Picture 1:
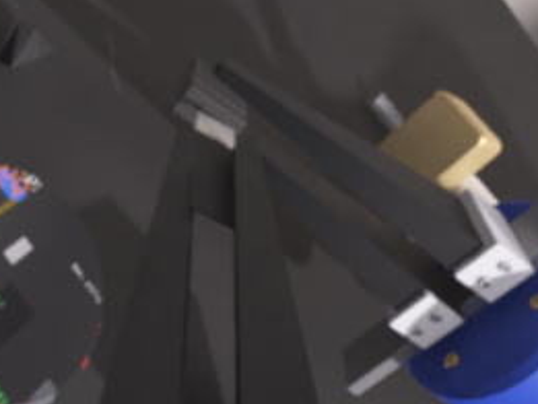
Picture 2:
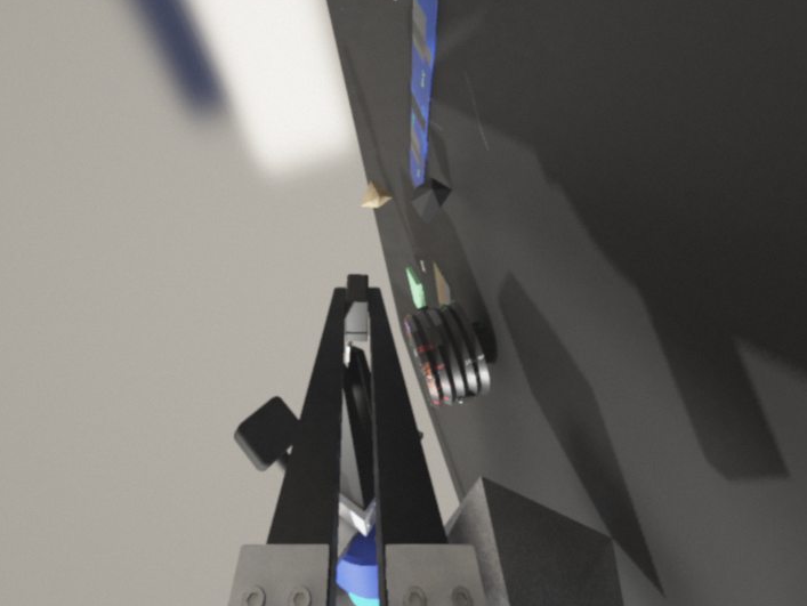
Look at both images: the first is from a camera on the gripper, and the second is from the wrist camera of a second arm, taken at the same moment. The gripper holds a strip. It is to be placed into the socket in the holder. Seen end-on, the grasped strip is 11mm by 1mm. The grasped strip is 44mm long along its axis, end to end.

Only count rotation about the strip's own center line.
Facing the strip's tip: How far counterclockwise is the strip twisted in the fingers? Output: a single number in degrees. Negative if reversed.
28.9
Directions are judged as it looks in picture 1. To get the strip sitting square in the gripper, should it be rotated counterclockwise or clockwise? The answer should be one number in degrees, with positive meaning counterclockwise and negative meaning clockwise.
28.9
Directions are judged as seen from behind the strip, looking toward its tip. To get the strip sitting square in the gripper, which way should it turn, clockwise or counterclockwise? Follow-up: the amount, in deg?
counterclockwise, 28.9 degrees
